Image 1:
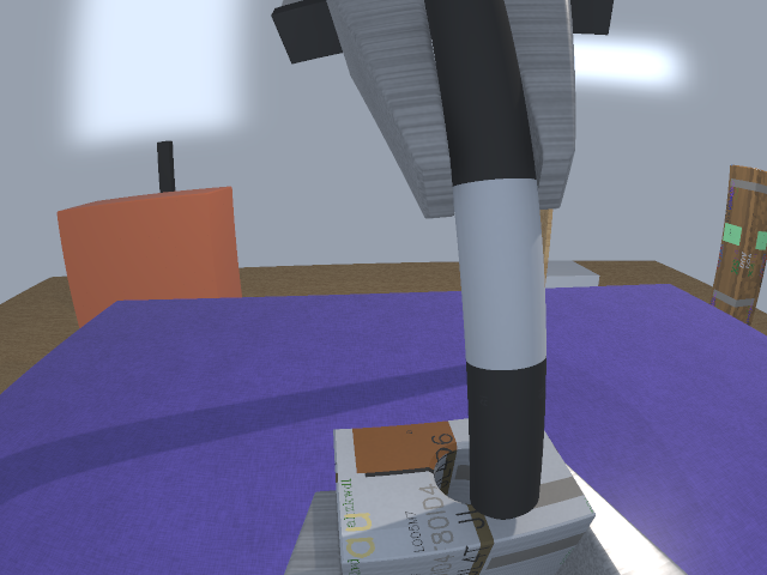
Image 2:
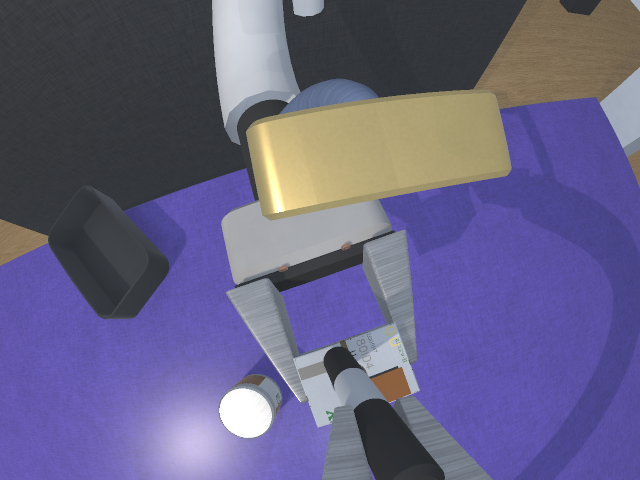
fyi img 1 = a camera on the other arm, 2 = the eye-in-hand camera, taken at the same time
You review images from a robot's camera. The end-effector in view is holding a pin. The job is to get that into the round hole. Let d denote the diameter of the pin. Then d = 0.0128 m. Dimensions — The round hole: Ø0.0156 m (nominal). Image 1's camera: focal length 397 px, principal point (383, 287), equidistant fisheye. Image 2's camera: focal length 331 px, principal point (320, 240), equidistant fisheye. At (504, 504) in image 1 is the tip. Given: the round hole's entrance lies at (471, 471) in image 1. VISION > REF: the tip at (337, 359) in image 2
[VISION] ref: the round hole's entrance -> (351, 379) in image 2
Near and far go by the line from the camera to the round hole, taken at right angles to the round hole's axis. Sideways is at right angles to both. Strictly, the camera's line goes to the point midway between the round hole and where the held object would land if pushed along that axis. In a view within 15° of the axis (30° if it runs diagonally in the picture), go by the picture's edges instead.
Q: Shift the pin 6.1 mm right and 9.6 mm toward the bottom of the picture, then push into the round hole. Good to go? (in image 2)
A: No. Swing the pin's back end 10 degrees left and 14 degrees toward the top of the picture, pivoting on its tip. Then make that move, and slide it straight in.
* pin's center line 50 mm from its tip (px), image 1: (498, 223)
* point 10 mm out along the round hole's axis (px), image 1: (480, 437)
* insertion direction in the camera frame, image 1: [-0.02, 0.92, 0.40]
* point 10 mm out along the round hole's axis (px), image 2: (352, 382)
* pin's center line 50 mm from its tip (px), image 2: (366, 409)
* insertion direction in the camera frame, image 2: [0.05, 0.28, 0.96]
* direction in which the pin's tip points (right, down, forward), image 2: [-0.13, 0.04, 0.99]
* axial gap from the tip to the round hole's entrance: 2.3 mm
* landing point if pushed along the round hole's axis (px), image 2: (337, 358)
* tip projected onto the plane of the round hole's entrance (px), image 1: (501, 511)
